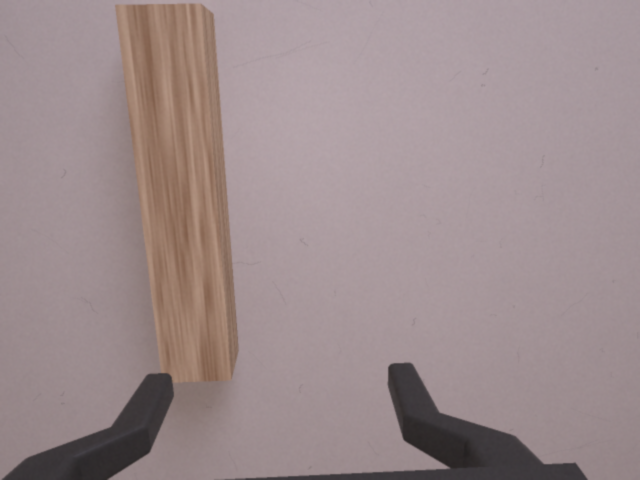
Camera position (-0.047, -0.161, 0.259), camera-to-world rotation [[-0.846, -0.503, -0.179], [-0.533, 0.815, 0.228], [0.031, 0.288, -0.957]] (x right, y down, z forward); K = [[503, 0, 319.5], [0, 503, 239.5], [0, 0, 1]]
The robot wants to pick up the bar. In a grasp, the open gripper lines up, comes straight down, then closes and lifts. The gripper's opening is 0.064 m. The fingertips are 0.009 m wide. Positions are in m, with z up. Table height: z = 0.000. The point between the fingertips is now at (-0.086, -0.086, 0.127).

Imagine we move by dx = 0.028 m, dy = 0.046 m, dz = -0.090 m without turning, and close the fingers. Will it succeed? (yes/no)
no

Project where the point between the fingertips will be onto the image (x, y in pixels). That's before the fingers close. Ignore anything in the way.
(189, 323)
